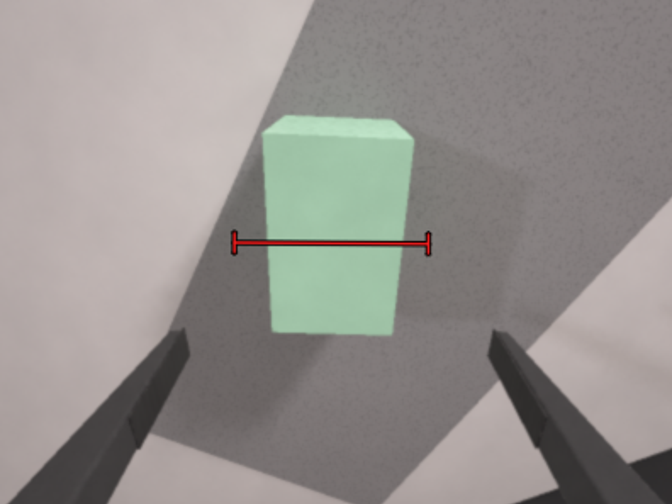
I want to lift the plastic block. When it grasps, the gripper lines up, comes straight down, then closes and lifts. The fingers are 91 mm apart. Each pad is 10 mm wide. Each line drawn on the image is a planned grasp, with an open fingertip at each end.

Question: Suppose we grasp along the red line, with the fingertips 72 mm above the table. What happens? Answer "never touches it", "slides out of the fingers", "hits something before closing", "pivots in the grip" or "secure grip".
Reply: secure grip
